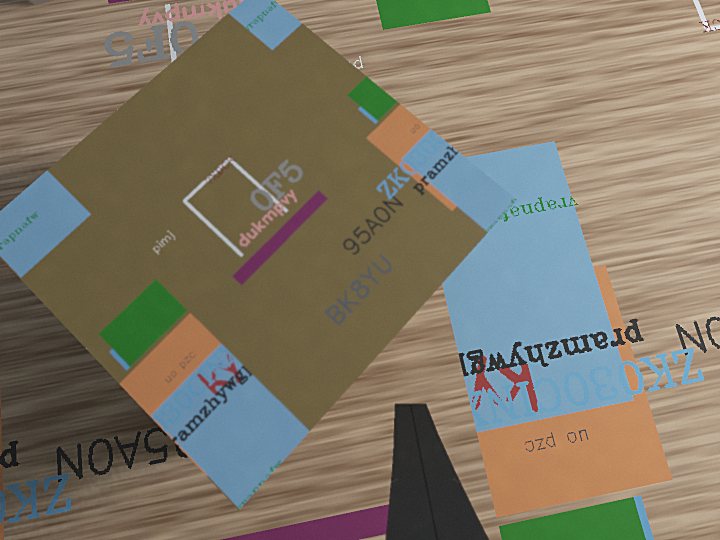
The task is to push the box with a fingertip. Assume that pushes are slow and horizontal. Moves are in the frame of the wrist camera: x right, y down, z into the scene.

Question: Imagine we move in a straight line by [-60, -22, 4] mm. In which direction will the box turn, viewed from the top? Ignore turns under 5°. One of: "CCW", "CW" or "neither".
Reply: CW
